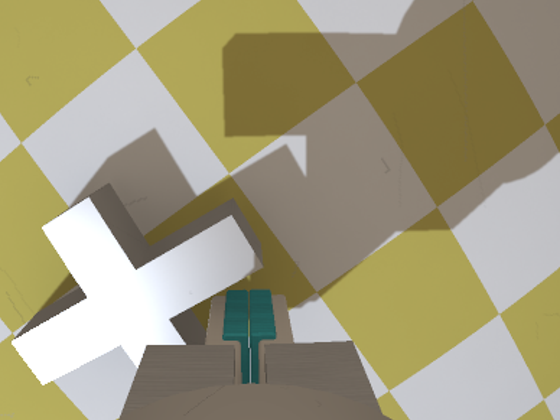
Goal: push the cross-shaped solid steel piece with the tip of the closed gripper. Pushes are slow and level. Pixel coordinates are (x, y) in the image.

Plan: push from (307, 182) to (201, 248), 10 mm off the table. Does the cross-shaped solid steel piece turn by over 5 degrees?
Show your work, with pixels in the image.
In the image, it goes mostly left.
The center of mass is at (135, 293).
The push's line passes through the center of mass.
Pushing left, through the center of mass, slides it with almost no turn.
Answer: No
